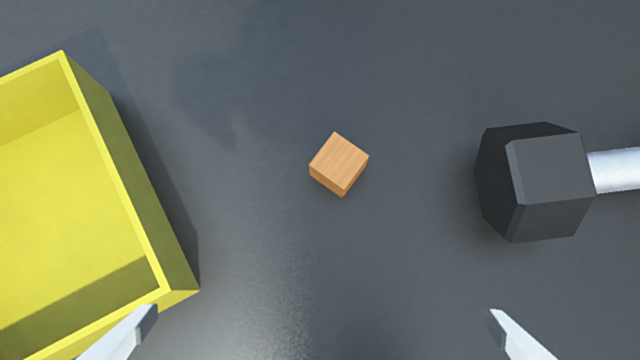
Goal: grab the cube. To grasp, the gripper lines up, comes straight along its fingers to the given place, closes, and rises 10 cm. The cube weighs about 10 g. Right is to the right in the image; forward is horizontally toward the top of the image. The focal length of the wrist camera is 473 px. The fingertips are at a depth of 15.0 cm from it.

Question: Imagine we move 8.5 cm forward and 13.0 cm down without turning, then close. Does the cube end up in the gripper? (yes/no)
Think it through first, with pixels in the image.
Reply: Open fingertips: (239, 161) and (404, 163)
Their height above the table: 1.0 cm
Way in: clear.
The fingers overlap it by 1.8 cm from their tips.
Width at the pads: 3.4 cm
Once gripped, the pads press on it head-on.
Weight: about 10 g
Center of mass: (338, 165)
The pads can hold that.
Answer: yes
